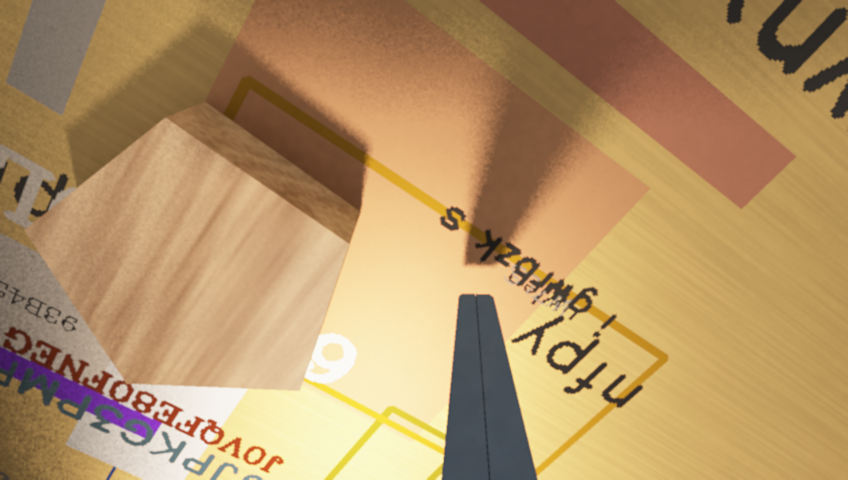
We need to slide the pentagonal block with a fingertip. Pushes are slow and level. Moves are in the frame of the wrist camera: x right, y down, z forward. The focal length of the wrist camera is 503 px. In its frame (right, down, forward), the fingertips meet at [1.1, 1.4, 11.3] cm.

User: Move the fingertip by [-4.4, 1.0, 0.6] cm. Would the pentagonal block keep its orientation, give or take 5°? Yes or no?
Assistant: No

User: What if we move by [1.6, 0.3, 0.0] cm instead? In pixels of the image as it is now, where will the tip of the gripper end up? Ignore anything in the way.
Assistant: [547, 313]
